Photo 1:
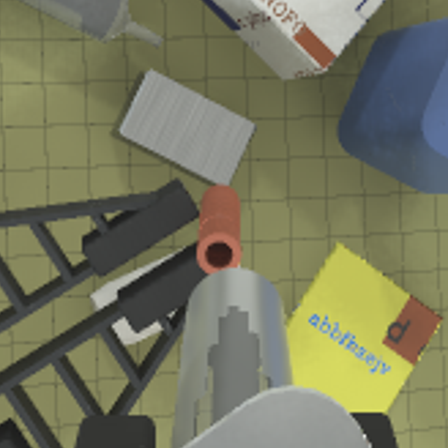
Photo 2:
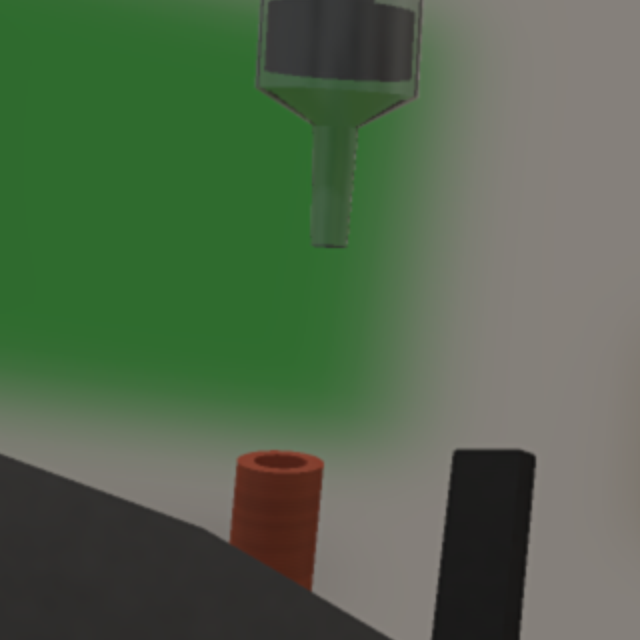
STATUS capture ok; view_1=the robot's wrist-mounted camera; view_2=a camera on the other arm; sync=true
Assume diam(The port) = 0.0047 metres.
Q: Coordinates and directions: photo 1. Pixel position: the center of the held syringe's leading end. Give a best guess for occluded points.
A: (235, 293)
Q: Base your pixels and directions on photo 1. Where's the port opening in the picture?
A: (219, 255)
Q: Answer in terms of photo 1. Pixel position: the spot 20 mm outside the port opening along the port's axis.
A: (218, 289)
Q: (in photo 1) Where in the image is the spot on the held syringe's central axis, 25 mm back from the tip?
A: (235, 337)
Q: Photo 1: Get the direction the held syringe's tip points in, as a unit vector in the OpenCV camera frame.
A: [0.00, -0.15, 0.99]
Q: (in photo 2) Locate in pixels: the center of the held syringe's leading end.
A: (329, 246)
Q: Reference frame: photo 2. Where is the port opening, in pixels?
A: (280, 461)
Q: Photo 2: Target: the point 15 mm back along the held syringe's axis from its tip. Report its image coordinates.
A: (338, 78)
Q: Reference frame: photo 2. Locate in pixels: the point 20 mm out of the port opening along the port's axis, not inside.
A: (302, 235)
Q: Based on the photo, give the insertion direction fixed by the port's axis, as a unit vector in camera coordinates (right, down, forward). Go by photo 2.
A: [-0.10, 1.00, 0.01]
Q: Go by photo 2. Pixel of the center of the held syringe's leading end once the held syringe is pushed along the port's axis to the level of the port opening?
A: (308, 458)
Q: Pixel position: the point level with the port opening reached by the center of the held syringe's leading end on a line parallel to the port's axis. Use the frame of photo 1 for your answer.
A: (234, 260)
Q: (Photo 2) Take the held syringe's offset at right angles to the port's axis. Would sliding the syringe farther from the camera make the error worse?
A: Yes
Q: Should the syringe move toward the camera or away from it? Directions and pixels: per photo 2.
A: toward
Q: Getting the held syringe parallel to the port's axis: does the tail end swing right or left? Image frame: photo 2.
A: Right
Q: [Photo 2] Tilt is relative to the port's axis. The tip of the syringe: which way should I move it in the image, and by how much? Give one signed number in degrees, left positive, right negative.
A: 2°
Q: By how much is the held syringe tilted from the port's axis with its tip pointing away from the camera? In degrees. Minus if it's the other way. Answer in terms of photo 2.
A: -2
